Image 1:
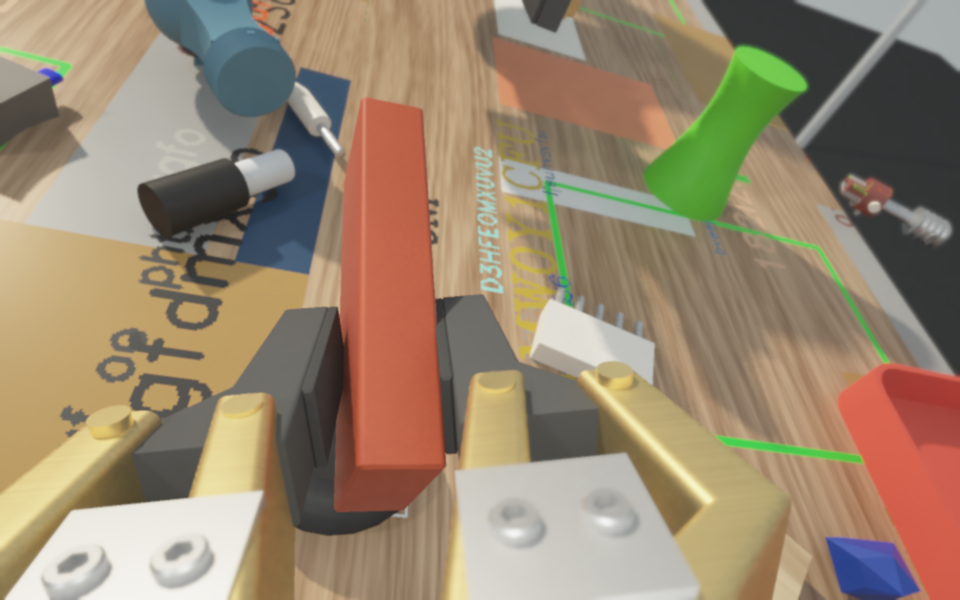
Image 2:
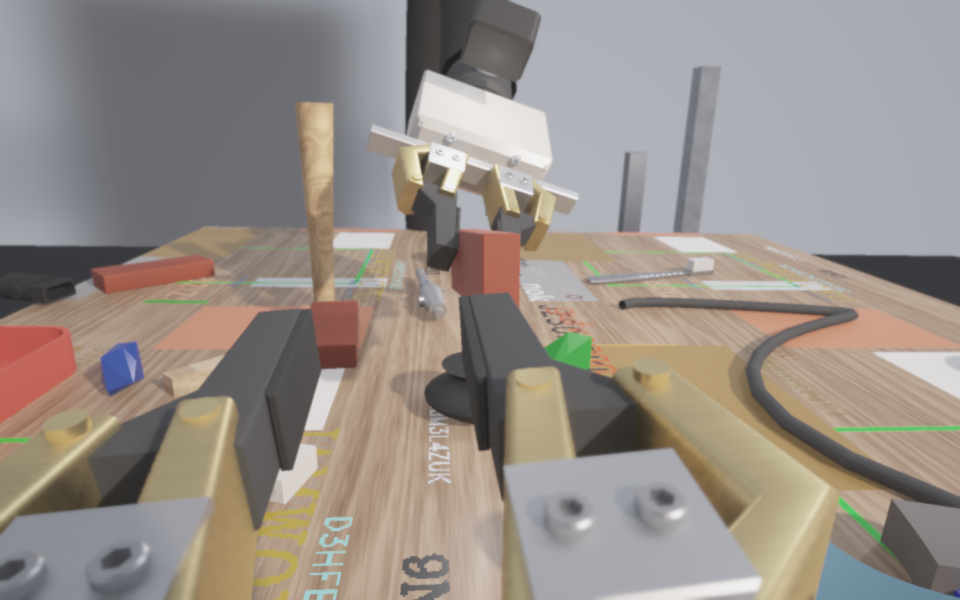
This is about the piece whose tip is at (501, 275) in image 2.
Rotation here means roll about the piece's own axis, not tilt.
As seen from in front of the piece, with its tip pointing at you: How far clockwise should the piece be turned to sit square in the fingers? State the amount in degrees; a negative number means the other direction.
17
